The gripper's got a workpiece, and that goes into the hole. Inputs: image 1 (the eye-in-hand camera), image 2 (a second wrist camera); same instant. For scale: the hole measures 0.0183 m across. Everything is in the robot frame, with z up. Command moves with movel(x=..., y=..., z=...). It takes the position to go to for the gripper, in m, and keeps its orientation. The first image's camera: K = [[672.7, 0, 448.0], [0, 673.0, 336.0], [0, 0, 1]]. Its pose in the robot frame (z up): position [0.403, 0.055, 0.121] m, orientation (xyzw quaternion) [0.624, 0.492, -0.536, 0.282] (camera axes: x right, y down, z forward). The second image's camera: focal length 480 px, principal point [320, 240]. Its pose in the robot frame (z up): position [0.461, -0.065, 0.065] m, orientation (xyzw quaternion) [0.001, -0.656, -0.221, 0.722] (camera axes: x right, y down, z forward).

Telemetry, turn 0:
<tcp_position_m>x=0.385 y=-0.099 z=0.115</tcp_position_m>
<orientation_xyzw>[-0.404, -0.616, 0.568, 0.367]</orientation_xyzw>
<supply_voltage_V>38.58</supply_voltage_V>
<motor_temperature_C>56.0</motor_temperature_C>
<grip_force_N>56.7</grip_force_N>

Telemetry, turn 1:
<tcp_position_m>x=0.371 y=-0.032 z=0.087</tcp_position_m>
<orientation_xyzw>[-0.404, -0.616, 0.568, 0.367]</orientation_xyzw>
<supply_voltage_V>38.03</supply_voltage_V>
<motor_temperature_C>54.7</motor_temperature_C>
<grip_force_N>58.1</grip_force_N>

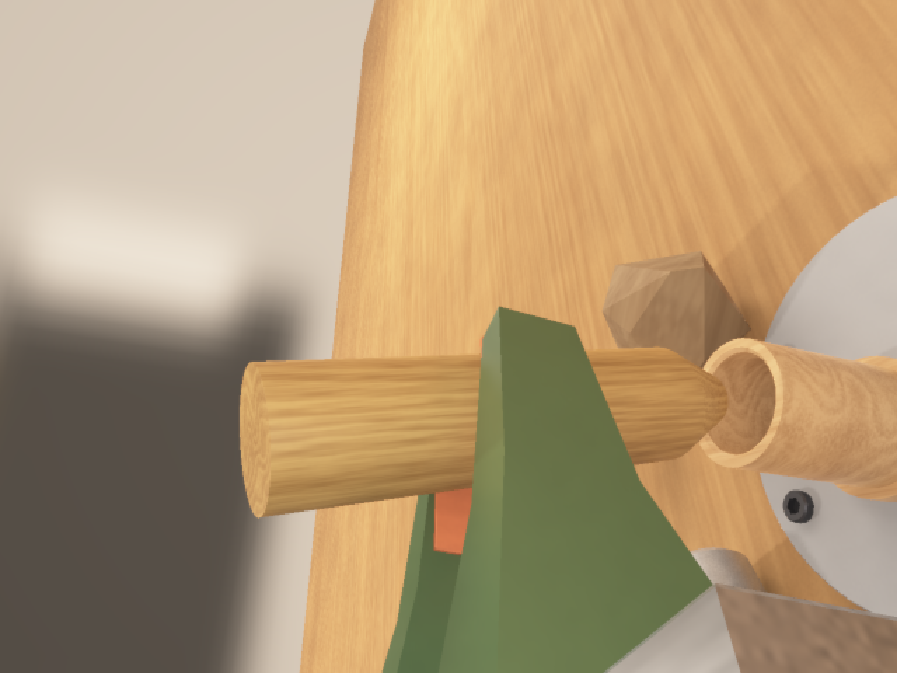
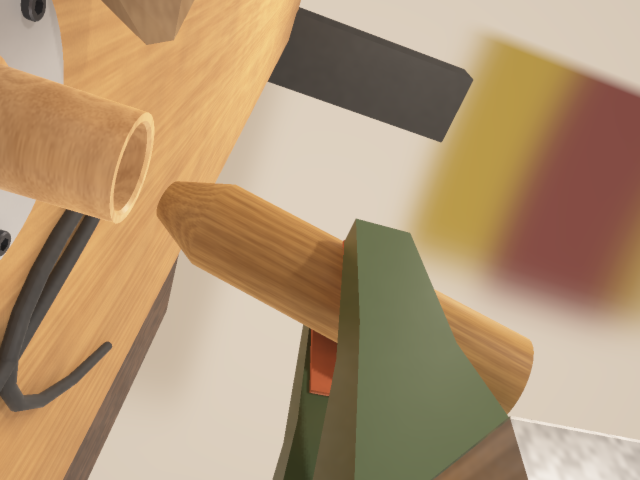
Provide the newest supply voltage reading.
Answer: 38.03 V

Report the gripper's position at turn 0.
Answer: x=0.385 y=-0.099 z=0.115

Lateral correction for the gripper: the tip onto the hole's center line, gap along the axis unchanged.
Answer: movel(x=0.369, y=-0.036, z=0.087)
